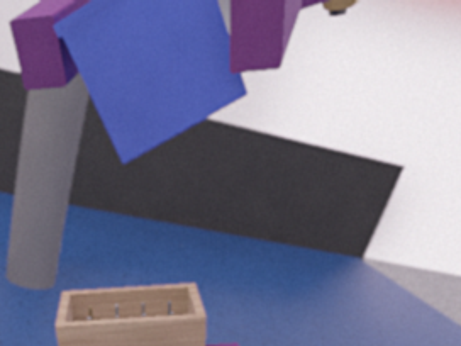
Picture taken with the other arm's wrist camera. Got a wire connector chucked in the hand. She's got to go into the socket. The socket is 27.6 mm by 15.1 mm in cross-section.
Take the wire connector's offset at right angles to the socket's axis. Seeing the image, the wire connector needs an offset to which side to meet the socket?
The left
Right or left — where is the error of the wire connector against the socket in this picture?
Right
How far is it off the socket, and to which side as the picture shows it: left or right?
12 mm to the right
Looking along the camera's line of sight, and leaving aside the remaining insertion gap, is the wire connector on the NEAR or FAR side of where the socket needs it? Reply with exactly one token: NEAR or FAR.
FAR
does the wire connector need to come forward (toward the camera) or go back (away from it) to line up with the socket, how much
forward, 15 mm
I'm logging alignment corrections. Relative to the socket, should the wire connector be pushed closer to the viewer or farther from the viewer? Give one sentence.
It should be pushed closer to the viewer.
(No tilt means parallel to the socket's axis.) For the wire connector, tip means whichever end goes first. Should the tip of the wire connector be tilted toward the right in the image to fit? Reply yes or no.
no
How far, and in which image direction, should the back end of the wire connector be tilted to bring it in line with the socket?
23.7° to the right
